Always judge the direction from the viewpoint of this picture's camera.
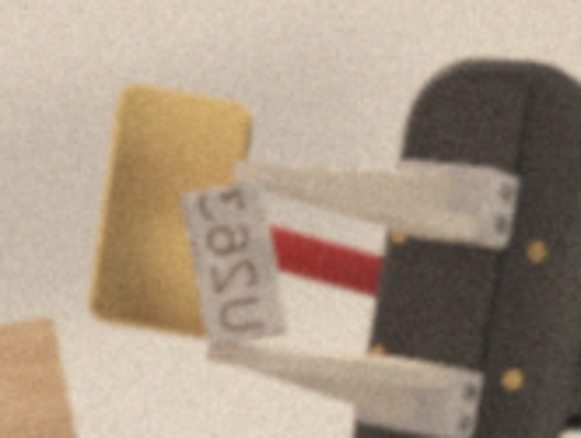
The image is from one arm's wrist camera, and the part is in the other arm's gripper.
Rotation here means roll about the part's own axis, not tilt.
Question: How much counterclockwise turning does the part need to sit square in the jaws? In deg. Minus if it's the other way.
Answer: -19
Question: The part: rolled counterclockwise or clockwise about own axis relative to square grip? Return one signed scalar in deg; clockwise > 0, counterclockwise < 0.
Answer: -19
